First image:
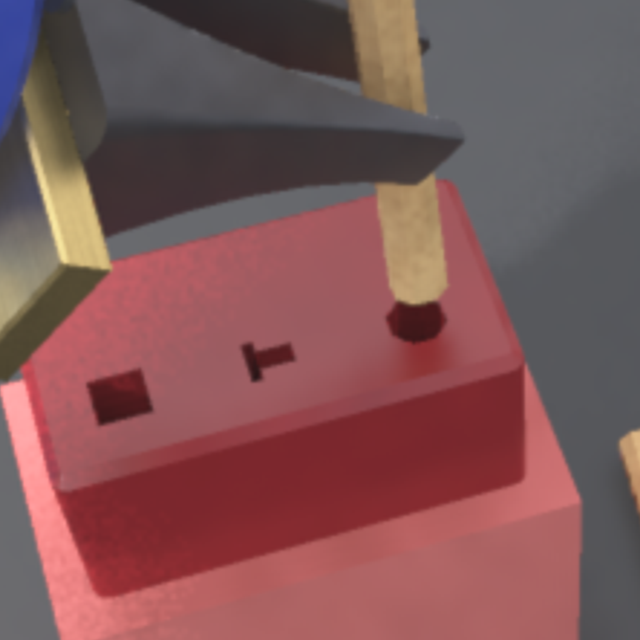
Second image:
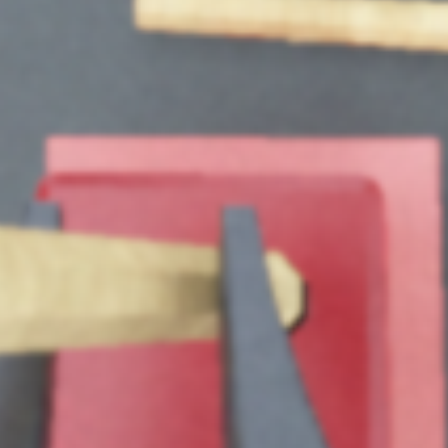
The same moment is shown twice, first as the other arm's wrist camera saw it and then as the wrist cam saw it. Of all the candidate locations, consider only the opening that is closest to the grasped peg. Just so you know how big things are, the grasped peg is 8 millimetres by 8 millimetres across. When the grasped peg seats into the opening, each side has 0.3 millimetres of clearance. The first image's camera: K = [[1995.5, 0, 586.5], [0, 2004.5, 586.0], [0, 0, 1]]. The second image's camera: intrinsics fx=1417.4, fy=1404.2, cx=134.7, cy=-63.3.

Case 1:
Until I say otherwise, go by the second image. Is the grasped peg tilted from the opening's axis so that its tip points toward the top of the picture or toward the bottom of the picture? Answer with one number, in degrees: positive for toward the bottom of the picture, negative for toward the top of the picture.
1

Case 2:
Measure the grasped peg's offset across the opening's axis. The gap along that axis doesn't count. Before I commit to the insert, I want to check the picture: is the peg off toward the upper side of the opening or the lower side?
It's off toward the upper side in the picture.

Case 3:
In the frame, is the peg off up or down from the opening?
up

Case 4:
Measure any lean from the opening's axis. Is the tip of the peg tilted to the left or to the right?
The tip is tilted to the right.
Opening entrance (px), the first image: (416, 319)
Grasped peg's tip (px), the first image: (418, 285)
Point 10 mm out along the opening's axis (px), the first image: (412, 277)
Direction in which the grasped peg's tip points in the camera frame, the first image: [0.04, 0.67, 0.74]
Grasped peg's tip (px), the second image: (263, 293)
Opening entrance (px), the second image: (269, 300)
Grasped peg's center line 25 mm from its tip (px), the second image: (172, 291)
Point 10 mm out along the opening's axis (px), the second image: (260, 302)
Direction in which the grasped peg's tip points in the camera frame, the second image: [0.40, 0.23, 0.89]
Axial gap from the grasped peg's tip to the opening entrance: 7.6 mm
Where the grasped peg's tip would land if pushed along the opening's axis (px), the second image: (269, 292)
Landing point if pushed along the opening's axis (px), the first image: (421, 317)

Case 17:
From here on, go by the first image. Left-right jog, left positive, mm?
0.9 mm

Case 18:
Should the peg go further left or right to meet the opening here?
left

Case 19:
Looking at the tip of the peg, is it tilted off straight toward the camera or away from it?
Toward
